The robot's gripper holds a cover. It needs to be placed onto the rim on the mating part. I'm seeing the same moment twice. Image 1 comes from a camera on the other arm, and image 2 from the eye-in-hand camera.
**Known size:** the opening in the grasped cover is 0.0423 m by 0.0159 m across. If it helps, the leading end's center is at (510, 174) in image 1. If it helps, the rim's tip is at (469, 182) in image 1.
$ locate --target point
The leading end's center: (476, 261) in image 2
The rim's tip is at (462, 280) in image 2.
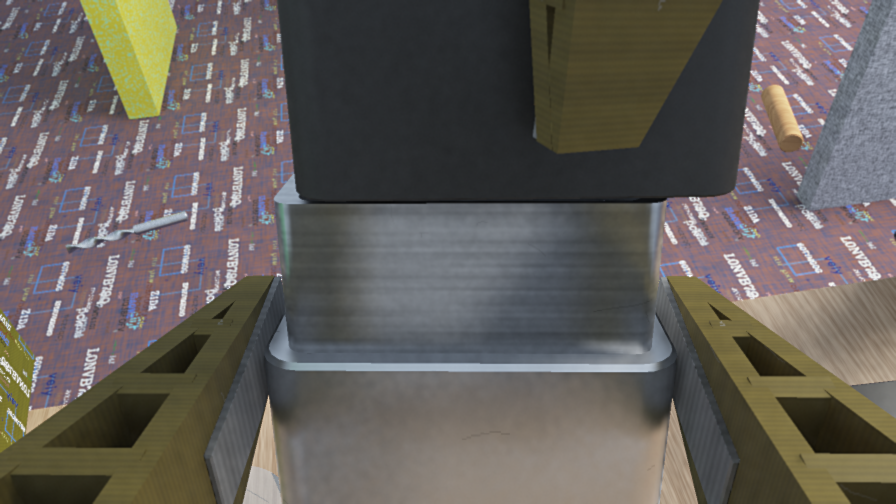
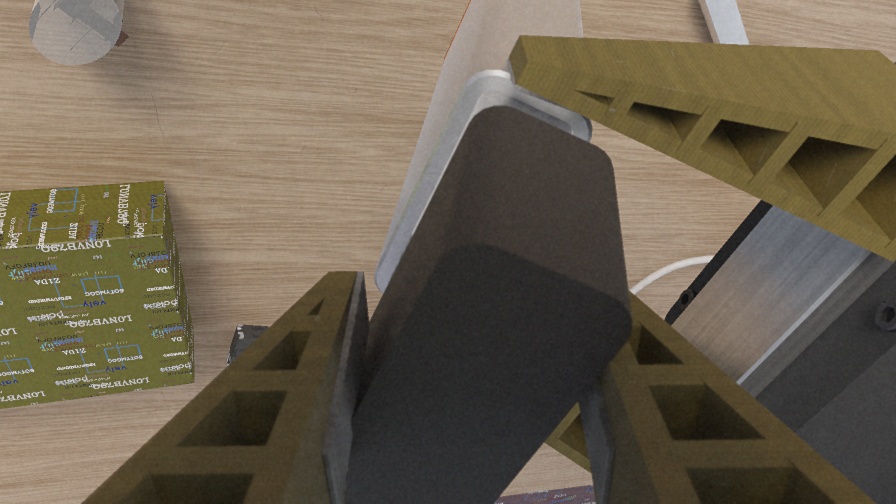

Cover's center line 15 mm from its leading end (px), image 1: (512, 34)
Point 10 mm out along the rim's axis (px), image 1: (469, 92)
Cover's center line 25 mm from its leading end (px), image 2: (456, 396)
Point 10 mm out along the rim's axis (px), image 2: (454, 326)
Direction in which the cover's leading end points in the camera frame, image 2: [0.12, -0.58, 0.81]
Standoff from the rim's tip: 1.0 mm
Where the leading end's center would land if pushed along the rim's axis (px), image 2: (477, 257)
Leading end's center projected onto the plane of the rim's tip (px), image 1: (510, 183)
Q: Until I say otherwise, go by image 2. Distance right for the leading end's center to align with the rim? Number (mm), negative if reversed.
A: -1.6
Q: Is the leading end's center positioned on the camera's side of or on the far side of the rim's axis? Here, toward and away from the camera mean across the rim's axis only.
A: Camera's side
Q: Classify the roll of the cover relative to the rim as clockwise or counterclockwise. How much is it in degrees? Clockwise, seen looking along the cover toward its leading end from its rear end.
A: 0 degrees
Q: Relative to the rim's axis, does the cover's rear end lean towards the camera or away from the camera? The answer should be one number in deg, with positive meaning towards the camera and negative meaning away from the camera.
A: 0
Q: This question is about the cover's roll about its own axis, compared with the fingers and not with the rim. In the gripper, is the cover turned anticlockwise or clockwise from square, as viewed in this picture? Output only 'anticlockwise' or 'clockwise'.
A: clockwise
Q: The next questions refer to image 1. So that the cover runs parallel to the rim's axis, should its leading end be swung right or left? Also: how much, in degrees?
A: Left, 1 degree
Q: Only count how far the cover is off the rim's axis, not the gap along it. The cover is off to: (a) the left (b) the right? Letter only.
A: b
